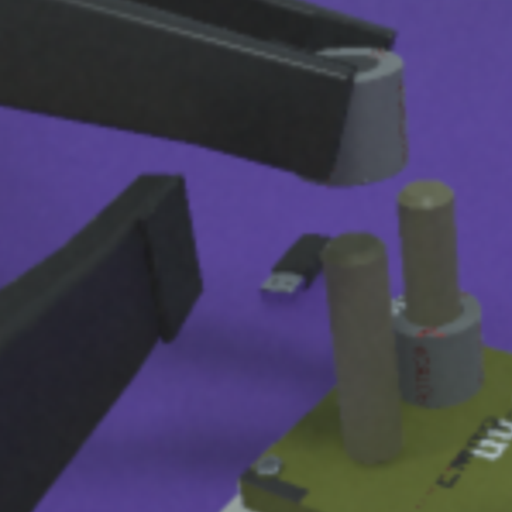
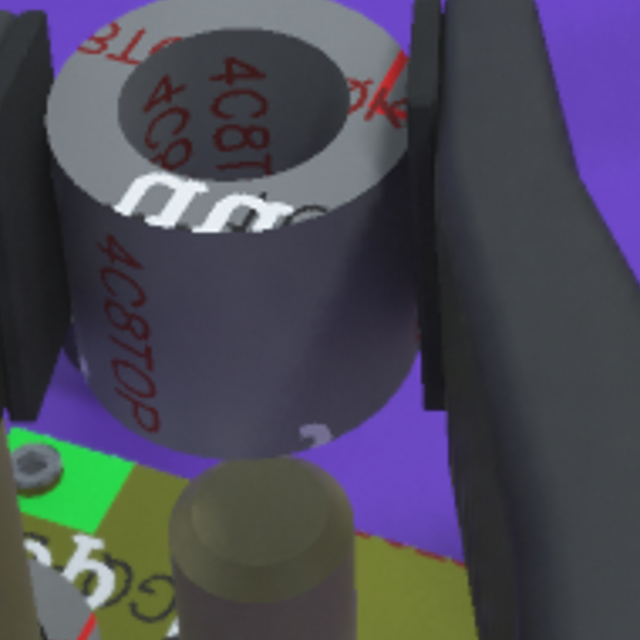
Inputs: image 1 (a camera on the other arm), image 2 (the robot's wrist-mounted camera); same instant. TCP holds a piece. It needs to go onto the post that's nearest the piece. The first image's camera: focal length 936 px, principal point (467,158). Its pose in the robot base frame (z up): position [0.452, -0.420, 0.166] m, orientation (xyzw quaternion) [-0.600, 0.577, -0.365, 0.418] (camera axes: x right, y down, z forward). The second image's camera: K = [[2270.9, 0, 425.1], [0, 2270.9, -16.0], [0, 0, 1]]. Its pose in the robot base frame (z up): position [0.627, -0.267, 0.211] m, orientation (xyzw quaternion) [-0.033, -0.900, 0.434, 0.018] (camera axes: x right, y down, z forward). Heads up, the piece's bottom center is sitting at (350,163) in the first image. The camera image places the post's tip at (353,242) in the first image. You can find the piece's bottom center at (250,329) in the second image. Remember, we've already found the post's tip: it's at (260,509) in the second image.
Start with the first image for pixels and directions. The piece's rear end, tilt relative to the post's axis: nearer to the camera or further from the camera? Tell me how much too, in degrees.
0 degrees

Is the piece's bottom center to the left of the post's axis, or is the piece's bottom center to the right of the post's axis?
right

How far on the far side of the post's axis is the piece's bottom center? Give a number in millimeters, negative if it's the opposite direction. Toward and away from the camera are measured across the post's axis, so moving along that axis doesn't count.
0
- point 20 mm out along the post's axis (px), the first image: (344,157)
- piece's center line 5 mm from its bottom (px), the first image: (348,141)
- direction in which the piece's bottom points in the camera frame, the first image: [0.04, 0.92, 0.38]
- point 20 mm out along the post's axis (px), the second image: (248,329)
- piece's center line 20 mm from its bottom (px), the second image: (235,119)
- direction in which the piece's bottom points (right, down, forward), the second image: [0.00, 0.79, 0.62]
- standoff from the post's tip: 19 mm
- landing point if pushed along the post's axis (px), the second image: (261,496)
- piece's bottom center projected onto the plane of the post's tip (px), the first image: (358,242)
